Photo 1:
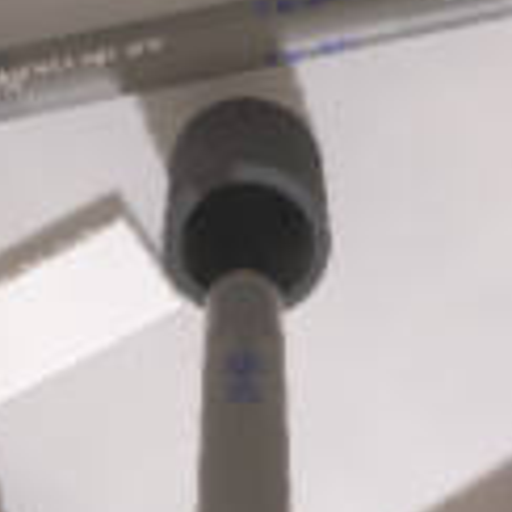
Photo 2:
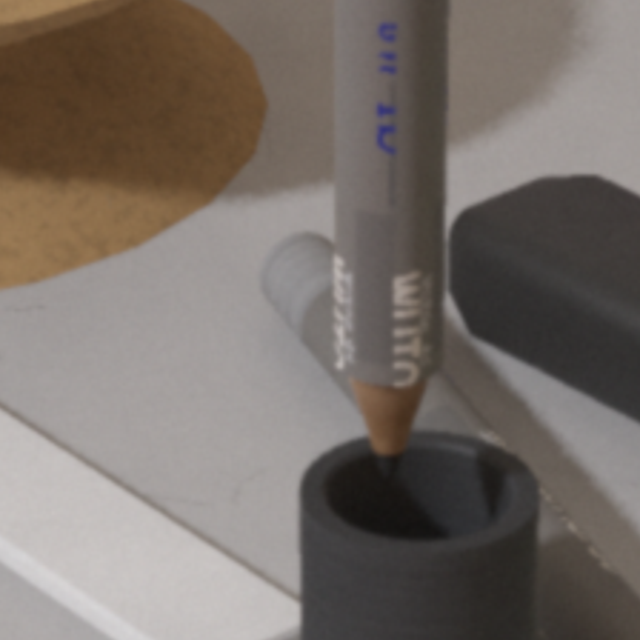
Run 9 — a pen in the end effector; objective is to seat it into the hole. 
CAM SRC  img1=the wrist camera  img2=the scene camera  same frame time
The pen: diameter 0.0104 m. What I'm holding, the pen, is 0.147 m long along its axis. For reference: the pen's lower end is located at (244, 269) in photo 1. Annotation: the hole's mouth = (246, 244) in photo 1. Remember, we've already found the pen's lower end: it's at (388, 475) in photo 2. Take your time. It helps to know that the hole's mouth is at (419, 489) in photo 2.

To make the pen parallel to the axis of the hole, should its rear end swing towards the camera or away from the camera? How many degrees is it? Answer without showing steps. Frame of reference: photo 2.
0°

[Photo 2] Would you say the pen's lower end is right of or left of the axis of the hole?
Left

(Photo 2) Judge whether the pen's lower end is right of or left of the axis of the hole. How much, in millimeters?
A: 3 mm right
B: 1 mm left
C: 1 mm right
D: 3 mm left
D
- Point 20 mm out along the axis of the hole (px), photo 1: (246, 304)
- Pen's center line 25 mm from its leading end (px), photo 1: (244, 348)
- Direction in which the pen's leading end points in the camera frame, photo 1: [0.00, -0.46, 0.89]
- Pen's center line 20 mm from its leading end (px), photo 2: (390, 292)
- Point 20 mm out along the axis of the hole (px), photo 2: (422, 308)
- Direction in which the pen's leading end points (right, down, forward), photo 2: [-0.04, 0.83, 0.56]
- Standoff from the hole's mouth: 2 mm
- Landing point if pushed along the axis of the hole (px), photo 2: (388, 490)
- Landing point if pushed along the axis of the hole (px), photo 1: (244, 264)

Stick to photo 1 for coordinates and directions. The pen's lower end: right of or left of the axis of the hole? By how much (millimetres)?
0 mm

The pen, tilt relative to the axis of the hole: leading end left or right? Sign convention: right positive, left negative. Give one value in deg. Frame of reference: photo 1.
0

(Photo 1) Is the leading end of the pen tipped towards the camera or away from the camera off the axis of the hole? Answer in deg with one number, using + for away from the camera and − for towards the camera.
0
